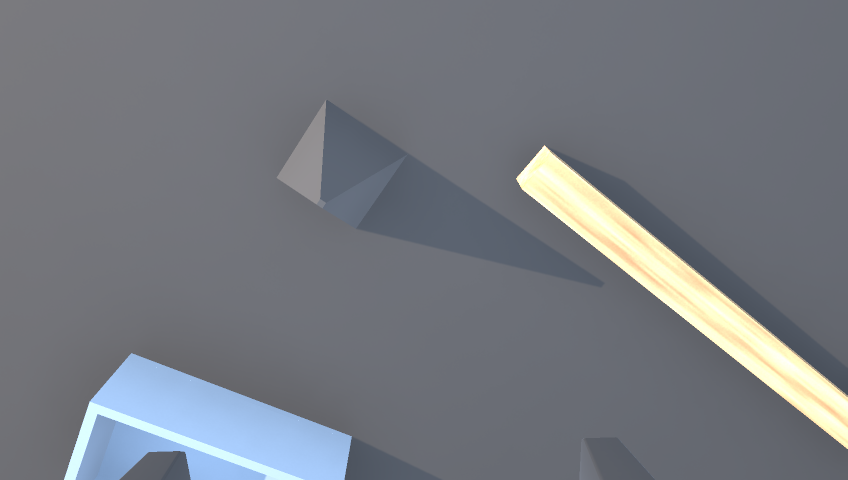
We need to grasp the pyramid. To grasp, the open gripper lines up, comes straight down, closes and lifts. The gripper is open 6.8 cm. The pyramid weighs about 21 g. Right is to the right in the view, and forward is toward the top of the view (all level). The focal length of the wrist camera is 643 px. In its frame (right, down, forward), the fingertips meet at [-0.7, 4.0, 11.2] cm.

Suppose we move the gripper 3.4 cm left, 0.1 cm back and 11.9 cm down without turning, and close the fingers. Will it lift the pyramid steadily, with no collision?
No

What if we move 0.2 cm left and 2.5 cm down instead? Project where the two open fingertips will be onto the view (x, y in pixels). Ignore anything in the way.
[220, 394] and [543, 384]

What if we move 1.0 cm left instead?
[131, 473] and [521, 461]

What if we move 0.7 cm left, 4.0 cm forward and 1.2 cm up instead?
[69, 294] and [571, 276]

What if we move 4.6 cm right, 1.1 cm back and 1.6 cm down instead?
[448, 466] and [784, 456]
